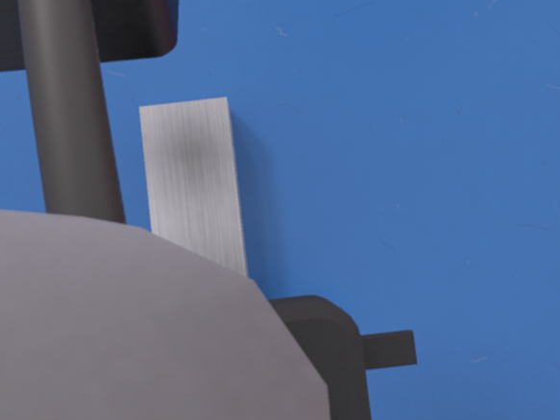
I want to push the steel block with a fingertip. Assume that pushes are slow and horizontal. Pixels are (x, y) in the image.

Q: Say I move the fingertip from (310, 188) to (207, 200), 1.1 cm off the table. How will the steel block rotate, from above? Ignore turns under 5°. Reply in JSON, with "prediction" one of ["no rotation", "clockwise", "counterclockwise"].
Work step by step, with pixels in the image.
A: In the image, it goes mostly left.
The center of mass is at (195, 201).
The push's line passes through the center of mass.
Pushing left, through the center of mass, slides it with almost no turn.
Answer: {"prediction": "no rotation"}
